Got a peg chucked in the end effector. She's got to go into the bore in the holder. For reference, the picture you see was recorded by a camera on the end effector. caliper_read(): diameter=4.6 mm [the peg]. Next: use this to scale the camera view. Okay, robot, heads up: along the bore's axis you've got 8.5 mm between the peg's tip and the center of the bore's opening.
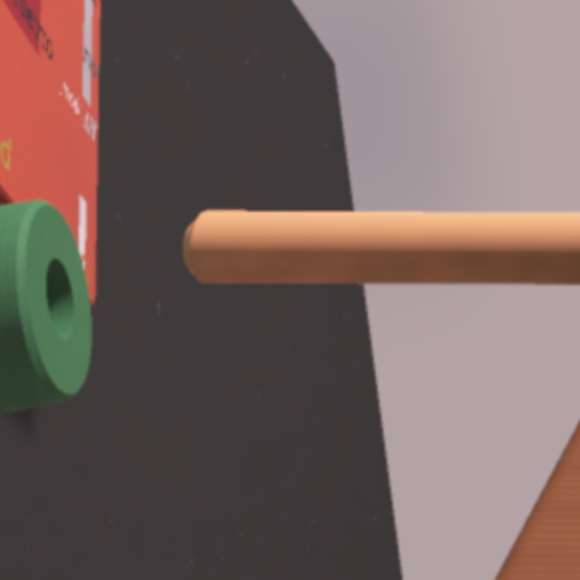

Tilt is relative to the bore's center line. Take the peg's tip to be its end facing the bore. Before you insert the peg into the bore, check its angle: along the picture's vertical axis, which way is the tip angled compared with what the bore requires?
Up
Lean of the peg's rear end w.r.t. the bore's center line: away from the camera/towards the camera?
Towards
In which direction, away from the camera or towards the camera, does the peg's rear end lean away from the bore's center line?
Towards
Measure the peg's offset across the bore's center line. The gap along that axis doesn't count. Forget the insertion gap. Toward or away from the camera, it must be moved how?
Away from the camera
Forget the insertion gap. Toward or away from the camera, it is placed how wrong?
Too much toward the camera
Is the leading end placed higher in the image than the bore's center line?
Yes
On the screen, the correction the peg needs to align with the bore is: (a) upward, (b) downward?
(b) downward
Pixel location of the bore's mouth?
(60, 298)
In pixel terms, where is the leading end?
(193, 246)
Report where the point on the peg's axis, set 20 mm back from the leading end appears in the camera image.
(503, 248)
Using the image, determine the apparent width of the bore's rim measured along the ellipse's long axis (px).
82 px
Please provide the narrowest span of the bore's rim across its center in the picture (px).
26 px
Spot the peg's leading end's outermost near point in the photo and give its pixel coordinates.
(183, 247)
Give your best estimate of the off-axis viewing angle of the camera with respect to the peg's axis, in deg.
67°
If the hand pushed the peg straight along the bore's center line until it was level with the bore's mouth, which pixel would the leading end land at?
(51, 270)
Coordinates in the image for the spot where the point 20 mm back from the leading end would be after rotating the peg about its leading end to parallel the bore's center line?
(507, 194)
